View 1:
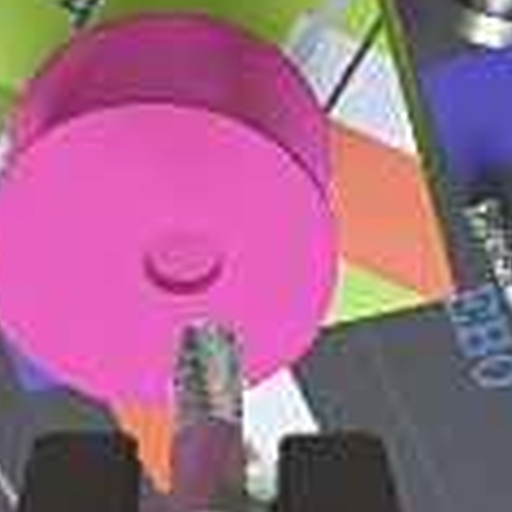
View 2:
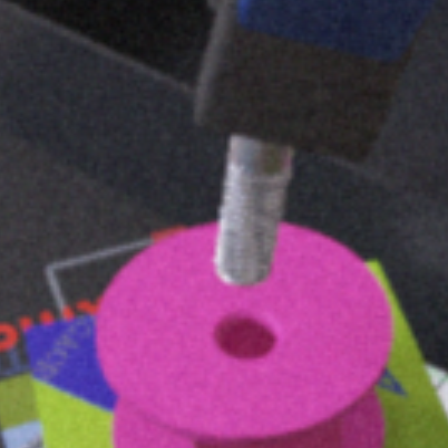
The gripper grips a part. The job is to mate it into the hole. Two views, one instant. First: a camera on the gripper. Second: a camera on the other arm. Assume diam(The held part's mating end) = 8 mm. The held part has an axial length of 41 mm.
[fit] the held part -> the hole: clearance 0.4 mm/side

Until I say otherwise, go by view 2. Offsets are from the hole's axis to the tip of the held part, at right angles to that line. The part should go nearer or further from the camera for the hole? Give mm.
Further, 3.8 mm.
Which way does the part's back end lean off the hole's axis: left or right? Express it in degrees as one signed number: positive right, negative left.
7
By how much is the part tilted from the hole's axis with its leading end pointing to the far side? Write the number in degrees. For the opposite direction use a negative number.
2
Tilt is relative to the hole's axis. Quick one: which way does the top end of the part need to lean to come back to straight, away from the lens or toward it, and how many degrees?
Away from the lens, 2°
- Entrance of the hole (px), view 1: (182,260)
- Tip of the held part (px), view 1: (208,348)
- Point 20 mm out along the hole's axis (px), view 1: (173,359)
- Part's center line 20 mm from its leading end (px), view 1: (208,445)
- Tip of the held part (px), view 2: (243,267)
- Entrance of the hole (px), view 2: (247,334)
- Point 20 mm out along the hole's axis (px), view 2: (244,237)
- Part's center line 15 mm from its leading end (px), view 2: (255,188)
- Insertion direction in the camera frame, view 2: [0.01, 0.73, 0.68]
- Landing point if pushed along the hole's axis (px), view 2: (246,353)
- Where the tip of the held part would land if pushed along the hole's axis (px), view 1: (212,261)
